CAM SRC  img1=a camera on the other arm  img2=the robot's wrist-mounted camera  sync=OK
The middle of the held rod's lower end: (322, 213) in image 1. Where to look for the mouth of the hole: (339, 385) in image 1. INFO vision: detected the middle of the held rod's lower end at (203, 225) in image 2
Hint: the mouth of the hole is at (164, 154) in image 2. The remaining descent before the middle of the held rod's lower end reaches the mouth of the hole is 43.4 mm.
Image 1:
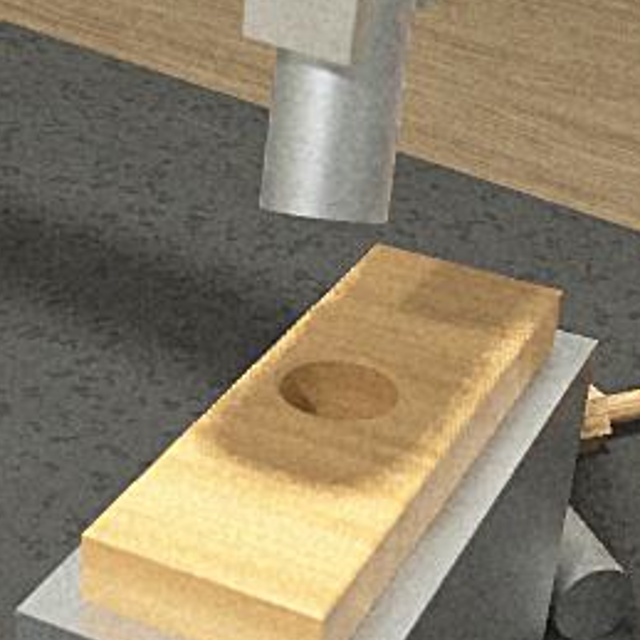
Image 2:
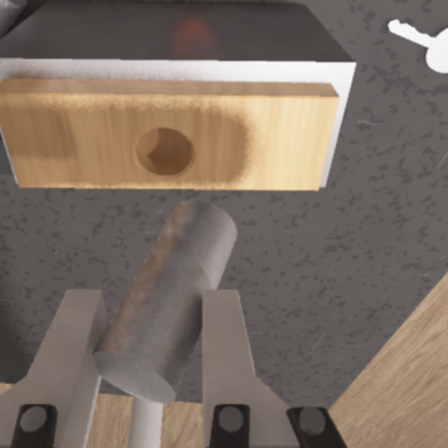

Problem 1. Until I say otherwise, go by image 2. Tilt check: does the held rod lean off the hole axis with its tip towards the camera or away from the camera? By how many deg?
7 degrees towards
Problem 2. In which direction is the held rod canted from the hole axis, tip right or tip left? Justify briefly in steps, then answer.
Tip at (203, 225)
50 mm back along its center line: (136, 367)
If it were straight, that would be at (205, 370)
The difference has a component of 69.0 px left
At about 4.19 px/mm, that's 69.0 / 4.19 = 16.5 mm
Its tail end leans asin(16.5 / 50) = 19° that way, so its tip points right
Final answer: Right
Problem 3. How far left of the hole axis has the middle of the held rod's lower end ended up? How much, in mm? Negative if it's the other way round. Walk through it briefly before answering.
Tip at (203, 225), hole at (164, 154)
Gap along the axis ≈ 43.4 mm
Pushed straight in, it lands at (202, 155)
Its miss has a component of 38.9 px right
Scale that way ≈ 2.41 px/mm
Offset = 38.9 / 2.41 = 16.1 mm
Final answer: -16.1
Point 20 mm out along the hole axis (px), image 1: (348, 295)
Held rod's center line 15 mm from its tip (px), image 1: (333, 128)
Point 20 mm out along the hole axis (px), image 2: (160, 182)
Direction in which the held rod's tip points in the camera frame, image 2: [0.34, -0.64, 0.69]
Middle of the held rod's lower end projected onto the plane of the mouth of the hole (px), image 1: (304, 422)
